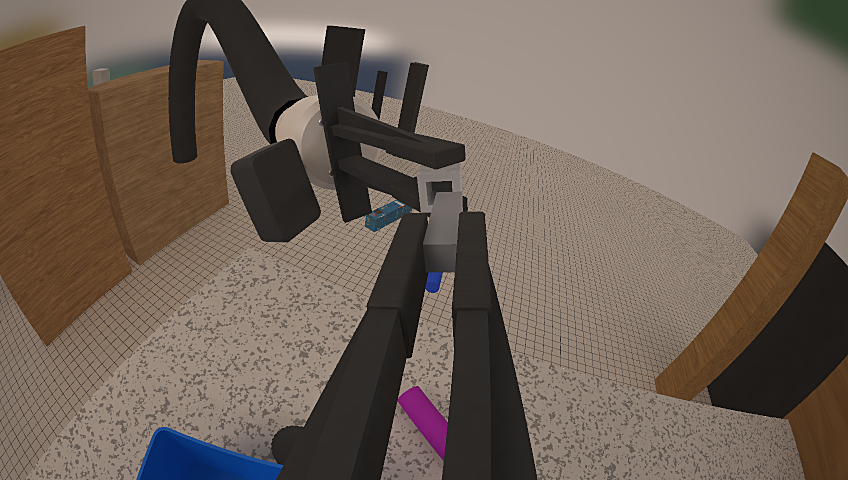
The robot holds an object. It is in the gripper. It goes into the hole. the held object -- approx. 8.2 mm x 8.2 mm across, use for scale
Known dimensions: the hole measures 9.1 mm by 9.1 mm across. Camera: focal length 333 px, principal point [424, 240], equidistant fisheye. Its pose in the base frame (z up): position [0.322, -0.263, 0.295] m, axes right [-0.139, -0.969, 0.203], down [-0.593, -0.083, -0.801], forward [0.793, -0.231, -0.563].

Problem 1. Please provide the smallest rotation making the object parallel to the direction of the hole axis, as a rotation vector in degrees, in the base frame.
[0, 0, 1]
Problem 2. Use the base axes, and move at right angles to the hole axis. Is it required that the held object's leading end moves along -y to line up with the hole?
No
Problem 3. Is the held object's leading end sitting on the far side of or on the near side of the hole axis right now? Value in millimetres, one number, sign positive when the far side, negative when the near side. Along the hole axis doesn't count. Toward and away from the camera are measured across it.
-1.6
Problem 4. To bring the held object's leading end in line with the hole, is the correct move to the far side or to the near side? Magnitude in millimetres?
Far side, 1.6 mm
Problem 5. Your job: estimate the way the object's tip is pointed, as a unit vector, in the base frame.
[0.96, -0.28, -0.04]
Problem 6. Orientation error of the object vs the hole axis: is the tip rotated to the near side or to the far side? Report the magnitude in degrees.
0°
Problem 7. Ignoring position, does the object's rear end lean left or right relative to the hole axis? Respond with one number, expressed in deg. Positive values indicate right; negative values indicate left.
-1
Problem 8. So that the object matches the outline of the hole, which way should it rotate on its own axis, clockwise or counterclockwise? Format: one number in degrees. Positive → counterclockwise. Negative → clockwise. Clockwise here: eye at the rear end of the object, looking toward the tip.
0
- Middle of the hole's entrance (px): [439, 193]
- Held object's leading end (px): [449, 203]
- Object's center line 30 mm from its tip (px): [441, 255]
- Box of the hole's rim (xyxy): [425, 180, 453, 205]
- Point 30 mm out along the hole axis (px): [430, 236]
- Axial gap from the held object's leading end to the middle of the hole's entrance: 10.5 mm
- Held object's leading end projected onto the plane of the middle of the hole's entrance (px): [451, 191]
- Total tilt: 1°
